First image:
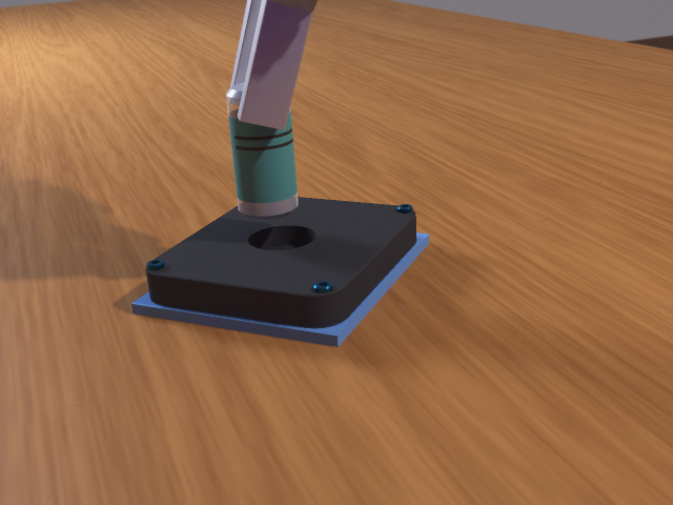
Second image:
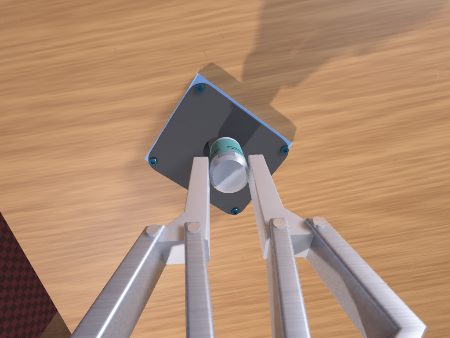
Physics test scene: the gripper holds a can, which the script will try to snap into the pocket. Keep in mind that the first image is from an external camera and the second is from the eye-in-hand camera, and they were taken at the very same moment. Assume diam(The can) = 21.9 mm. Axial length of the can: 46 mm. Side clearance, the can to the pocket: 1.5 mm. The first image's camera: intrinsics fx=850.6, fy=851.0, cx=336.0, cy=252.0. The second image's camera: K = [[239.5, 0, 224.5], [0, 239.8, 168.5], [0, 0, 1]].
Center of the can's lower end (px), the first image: (268, 211)
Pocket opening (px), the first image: (282, 237)
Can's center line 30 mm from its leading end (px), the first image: (261, 130)
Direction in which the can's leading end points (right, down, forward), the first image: [0.06, 0.92, 0.38]
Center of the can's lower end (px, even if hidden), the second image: (225, 151)
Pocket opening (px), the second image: (219, 152)
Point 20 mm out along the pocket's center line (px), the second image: (220, 161)
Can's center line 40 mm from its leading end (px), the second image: (228, 172)
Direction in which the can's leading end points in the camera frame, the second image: [-0.04, -0.35, 0.94]
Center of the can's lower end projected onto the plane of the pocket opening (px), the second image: (225, 148)
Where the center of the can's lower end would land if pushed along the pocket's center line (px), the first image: (271, 235)
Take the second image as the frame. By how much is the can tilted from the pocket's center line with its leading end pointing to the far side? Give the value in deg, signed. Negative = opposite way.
0.0
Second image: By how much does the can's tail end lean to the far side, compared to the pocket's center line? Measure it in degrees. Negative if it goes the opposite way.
0.0
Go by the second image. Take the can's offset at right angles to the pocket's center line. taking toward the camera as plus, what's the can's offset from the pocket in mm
+3 mm
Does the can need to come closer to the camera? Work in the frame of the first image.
Yes.
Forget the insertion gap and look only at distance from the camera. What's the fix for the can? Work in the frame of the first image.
Move it toward the camera.
